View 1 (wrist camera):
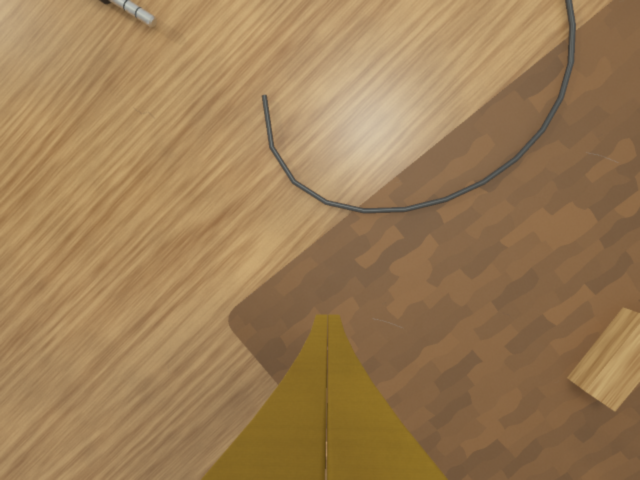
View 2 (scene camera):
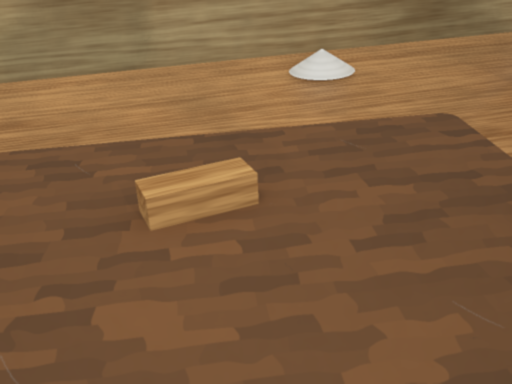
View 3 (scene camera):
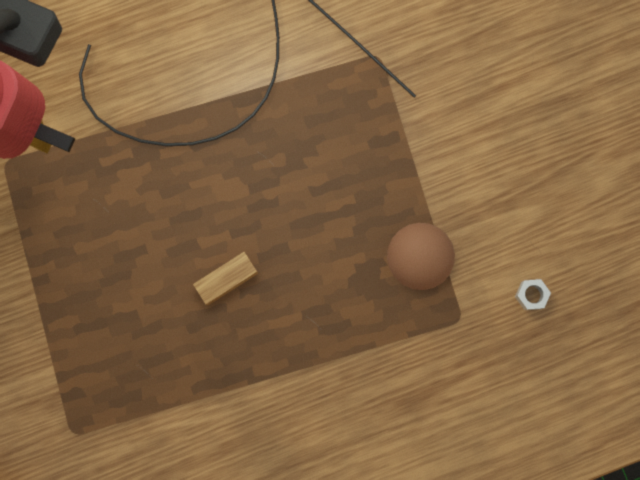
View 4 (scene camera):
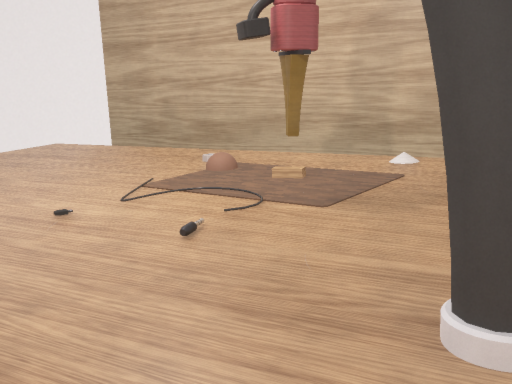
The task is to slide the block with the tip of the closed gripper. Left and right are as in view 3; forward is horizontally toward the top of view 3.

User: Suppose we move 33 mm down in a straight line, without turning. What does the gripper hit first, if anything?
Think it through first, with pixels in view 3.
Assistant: Path of the gripper's tip: [47, 143] to [59, 152]
Height above the table: 90 mm to 57 mm
Nothing is in the way.
Answer: Nothing
